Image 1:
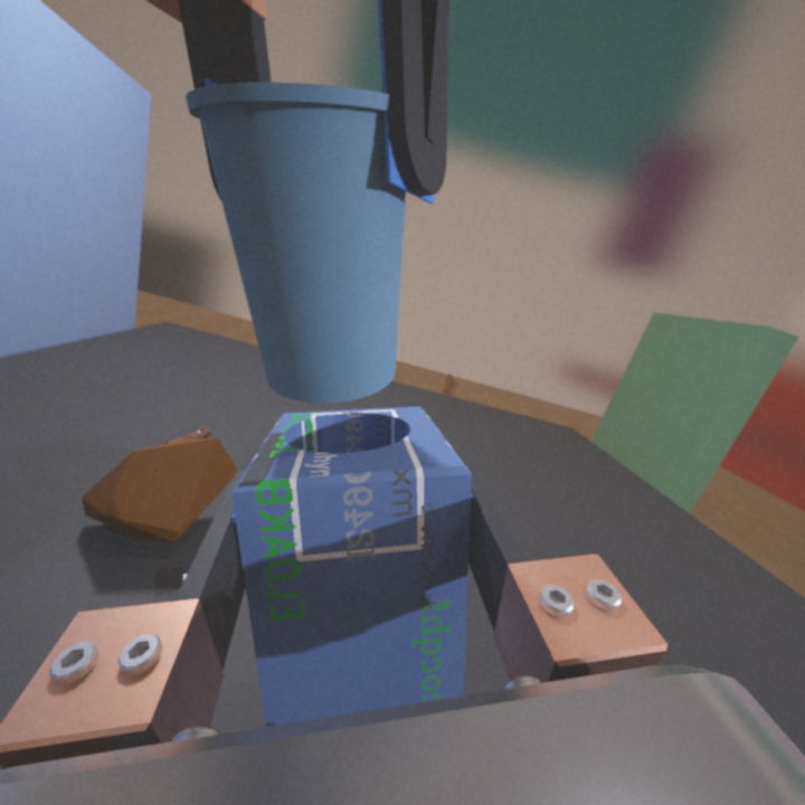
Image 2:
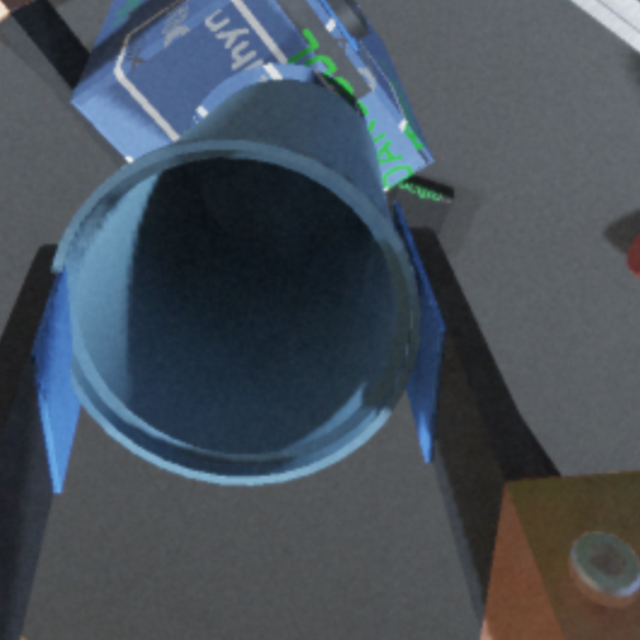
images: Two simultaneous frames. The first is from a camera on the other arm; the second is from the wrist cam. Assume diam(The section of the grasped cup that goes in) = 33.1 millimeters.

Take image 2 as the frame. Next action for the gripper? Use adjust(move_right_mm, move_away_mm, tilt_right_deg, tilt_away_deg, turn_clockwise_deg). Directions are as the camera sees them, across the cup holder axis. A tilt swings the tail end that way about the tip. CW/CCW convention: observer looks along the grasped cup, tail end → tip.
adjust(-0.6, 5.3, 8, 15, 0)
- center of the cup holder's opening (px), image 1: [348, 429]
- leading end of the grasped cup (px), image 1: [332, 371]
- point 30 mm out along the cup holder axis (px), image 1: [342, 323]
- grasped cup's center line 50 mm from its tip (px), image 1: [311, 138]
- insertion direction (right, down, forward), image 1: [0.02, 0.97, 0.25]
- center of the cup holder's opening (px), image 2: [279, 146]
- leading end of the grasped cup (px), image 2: [285, 170]
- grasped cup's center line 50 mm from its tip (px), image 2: [239, 301]
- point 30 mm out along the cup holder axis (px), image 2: [288, 236]
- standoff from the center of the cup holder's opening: 18 mm
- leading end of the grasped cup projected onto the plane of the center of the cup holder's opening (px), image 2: [280, 122]
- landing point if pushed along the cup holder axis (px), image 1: [336, 435]
